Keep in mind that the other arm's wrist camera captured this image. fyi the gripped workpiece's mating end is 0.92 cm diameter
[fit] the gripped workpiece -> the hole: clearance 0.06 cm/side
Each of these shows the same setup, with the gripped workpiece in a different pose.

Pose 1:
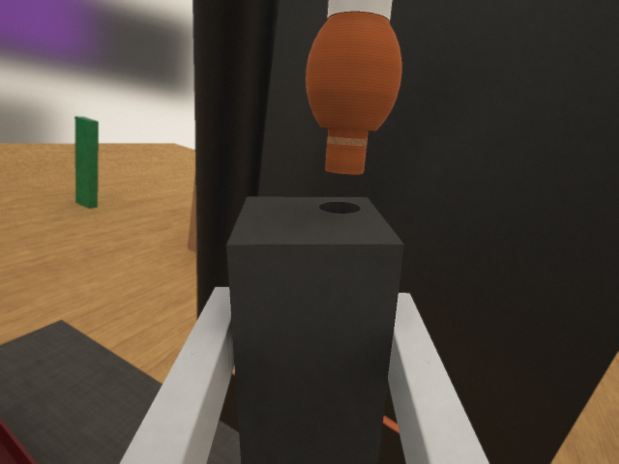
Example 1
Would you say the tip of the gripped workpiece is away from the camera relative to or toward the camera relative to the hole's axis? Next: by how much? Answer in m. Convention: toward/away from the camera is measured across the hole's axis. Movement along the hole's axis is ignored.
toward, 0.003 m

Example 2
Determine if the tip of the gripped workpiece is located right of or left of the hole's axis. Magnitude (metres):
right, 0.001 m

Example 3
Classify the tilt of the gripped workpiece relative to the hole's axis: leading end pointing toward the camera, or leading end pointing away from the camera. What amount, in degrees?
toward, 4.7 degrees
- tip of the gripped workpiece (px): (344, 171)
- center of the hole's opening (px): (339, 207)

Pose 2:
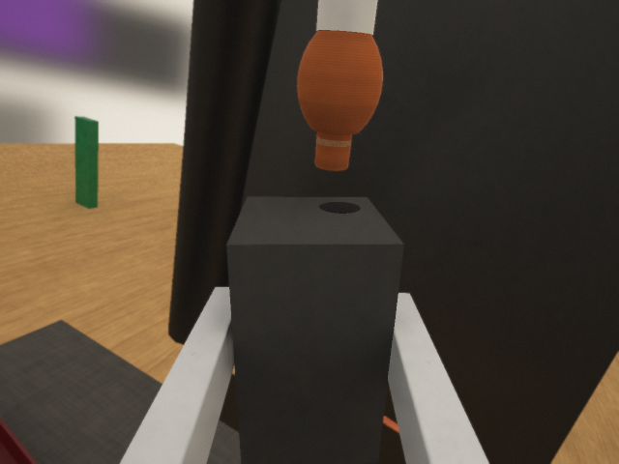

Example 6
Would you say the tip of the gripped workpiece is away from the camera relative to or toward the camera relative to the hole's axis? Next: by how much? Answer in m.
away, 0.010 m

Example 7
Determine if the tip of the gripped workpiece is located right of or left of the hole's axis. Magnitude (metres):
left, 0.003 m

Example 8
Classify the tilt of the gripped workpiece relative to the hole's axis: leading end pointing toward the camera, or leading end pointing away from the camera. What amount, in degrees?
away, 5.7 degrees
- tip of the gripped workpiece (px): (331, 166)
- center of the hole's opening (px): (339, 207)

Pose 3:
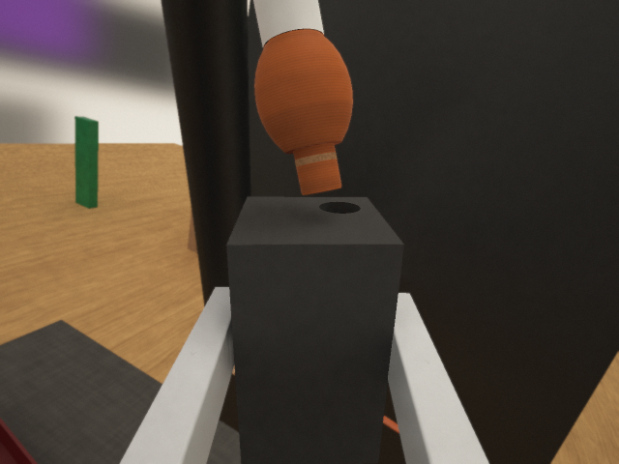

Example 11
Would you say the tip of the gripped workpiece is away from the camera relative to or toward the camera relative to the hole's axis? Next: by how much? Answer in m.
toward, 0.009 m

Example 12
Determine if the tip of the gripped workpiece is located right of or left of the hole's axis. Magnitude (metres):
left, 0.004 m

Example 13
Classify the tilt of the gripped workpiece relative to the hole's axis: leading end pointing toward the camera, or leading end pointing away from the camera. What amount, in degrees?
toward, 11.9 degrees
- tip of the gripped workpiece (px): (321, 191)
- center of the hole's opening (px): (339, 207)

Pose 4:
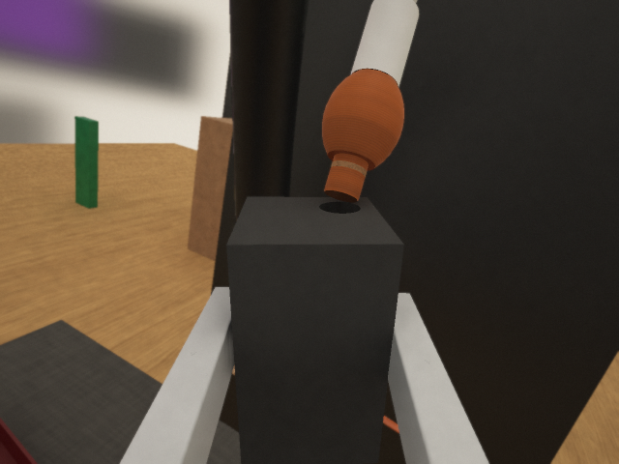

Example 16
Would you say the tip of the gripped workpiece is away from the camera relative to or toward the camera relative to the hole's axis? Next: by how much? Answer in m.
away, 0.002 m

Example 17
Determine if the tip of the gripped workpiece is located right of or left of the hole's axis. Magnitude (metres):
0.000 m

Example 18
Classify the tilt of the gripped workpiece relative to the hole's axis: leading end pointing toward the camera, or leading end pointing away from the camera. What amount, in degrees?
toward, 28.7 degrees
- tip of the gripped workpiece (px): (340, 196)
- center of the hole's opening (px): (339, 207)
